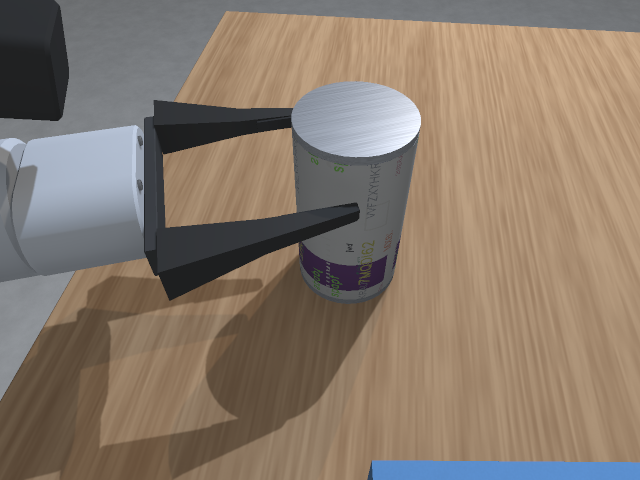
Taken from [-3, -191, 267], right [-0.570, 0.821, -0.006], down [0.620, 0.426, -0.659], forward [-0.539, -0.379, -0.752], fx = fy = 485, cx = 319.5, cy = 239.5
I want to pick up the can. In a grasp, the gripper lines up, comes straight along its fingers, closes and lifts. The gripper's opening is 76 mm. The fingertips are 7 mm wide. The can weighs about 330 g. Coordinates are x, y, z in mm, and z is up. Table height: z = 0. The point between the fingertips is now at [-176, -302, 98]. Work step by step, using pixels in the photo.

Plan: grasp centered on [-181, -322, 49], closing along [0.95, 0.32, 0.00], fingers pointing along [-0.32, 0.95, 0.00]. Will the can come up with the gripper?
Open fingertips: [293, 248] and [327, 166]
Their height above the table: 49 mm
Way in: clear.
The fingers overlap it by 7 mm from their tips.
They only catch its edge, so the first finger pushes it aside.
Answer: No.
